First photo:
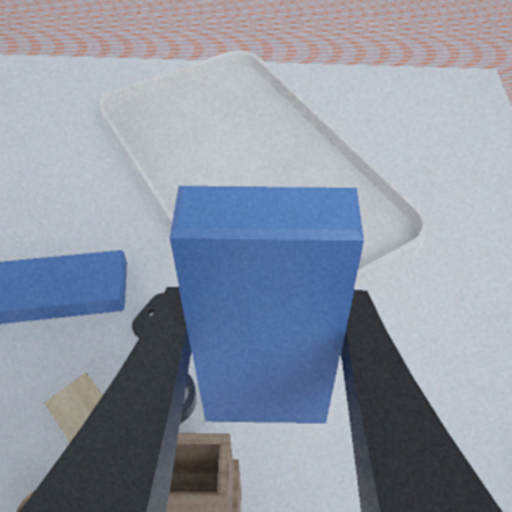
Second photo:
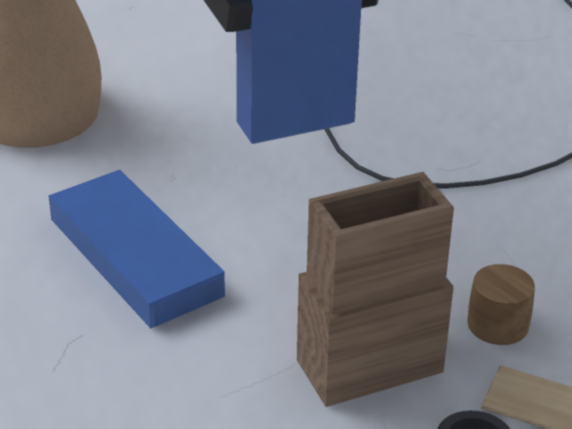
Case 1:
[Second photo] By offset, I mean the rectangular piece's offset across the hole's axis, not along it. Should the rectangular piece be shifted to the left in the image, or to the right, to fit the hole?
It should be shifted to the right.
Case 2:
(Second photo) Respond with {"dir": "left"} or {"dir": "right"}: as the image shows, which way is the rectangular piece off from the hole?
{"dir": "left"}
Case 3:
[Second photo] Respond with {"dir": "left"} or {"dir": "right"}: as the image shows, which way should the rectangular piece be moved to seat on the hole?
{"dir": "right"}
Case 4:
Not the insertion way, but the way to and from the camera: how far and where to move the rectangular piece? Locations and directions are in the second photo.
18 mm farther from the camera
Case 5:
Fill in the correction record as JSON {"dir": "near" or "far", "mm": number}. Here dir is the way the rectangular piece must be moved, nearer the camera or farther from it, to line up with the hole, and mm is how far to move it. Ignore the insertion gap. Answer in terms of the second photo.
{"dir": "far", "mm": 18}
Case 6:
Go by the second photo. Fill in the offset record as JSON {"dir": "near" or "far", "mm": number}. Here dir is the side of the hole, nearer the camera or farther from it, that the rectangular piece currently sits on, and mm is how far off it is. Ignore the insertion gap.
{"dir": "near", "mm": 18}
